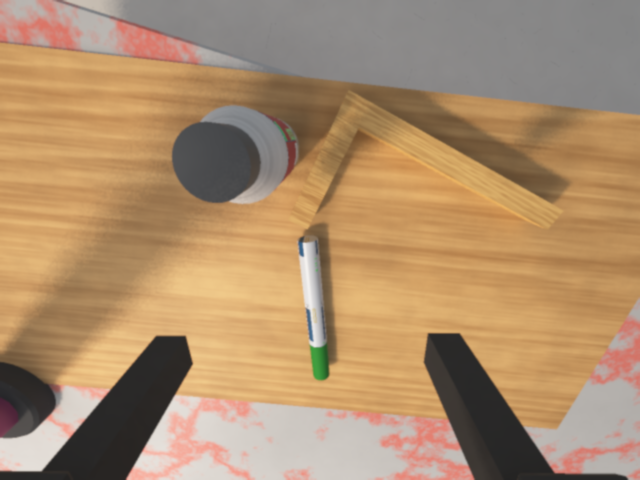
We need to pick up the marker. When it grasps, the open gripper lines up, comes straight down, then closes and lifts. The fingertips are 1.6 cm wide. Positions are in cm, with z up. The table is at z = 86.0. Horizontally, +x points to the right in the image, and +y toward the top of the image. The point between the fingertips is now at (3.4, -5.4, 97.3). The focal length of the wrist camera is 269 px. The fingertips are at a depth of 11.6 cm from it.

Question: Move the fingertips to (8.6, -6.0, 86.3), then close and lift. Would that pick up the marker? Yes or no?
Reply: No
